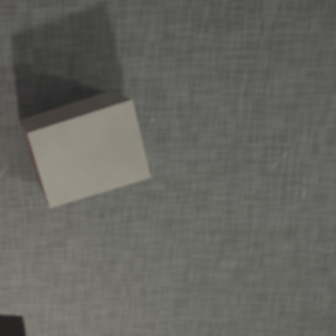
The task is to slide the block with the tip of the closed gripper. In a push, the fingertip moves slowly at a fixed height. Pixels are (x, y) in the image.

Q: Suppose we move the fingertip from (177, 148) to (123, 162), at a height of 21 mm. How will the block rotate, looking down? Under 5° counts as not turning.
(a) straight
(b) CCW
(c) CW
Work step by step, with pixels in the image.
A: In the image, it goes mostly left.
The center of mass is at (79, 146).
The push's line passes below the center of mass.
Pushing left, below the center of mass, turns it clockwise.
Answer: c
